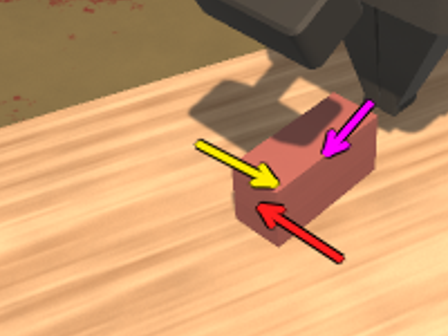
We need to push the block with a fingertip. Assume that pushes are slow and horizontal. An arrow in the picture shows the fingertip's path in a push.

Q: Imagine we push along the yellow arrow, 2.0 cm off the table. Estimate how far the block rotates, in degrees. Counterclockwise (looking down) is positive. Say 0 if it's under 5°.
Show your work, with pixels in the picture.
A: The push goes from (199, 144) to (273, 183).
In the picture, it goes mostly right.
The center of mass is at (307, 167). Projected to the push's height, it's at (307, 157).
The push's line passes below the center of mass.
Pushing right, below the center of mass, turns it counterclockwise.
Answer: 36
